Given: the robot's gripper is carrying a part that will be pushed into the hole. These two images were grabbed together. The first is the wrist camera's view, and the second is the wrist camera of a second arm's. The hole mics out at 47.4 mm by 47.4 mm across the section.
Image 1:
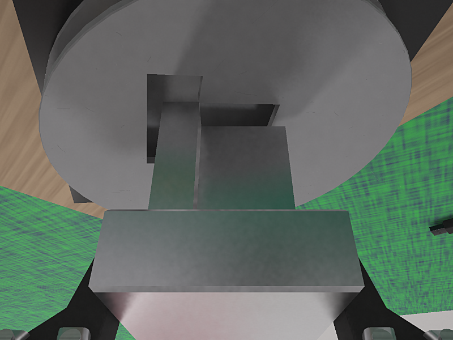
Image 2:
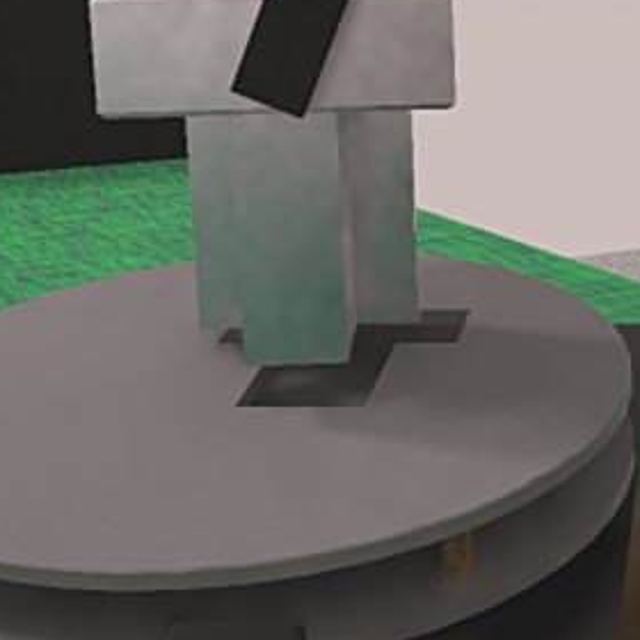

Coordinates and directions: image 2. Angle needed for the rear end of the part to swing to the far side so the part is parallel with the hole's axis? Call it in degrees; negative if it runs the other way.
-8

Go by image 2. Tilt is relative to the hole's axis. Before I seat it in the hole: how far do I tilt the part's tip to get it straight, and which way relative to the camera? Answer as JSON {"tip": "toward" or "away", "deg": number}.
{"tip": "away", "deg": 8}

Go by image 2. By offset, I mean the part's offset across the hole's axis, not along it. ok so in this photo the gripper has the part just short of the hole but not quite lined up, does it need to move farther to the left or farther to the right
farther to the right

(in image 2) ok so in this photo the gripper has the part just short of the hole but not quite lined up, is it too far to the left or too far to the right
too far to the left

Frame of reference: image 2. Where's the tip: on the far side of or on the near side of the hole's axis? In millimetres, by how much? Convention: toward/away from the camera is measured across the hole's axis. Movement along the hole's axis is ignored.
4.5 mm to the near side

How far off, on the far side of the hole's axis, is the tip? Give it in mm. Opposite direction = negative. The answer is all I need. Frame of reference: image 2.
-4.5

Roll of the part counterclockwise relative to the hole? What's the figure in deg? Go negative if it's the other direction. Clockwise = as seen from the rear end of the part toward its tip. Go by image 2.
+10

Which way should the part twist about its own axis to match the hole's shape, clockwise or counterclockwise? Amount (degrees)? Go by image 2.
10° clockwise
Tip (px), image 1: [226, 142]
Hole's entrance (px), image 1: [211, 125]
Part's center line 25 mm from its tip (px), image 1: [226, 199]
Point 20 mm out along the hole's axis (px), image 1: [218, 169]
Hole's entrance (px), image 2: [329, 354]
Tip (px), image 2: [306, 336]
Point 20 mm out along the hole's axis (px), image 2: [320, 256]
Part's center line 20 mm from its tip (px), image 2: [300, 231]
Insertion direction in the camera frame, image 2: [0.04, 0.94, 0.34]
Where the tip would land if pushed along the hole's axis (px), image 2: [308, 365]
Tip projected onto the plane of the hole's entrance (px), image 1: [224, 130]

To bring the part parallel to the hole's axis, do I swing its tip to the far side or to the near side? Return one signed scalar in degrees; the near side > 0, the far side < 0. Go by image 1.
+2

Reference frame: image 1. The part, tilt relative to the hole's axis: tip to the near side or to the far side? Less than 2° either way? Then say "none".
Far side
